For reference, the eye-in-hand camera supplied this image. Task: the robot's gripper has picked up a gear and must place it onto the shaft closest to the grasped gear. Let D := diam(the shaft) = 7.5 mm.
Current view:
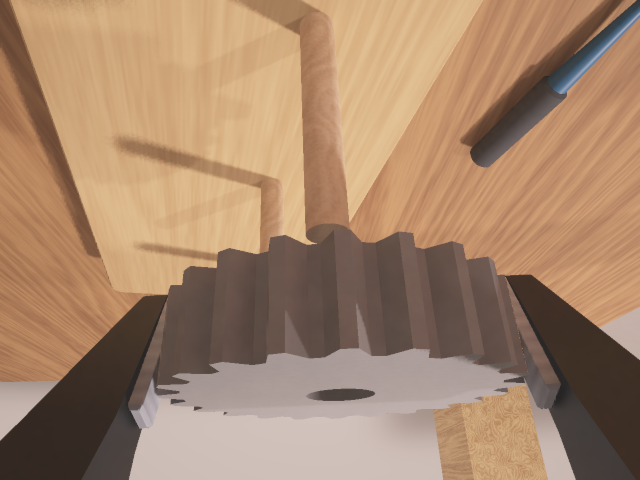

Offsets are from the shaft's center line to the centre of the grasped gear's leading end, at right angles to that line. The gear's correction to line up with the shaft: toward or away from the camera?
Away
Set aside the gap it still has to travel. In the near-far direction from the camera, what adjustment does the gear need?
Move it farther from the camera.
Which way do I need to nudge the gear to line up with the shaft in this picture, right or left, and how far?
Left, 1 mm
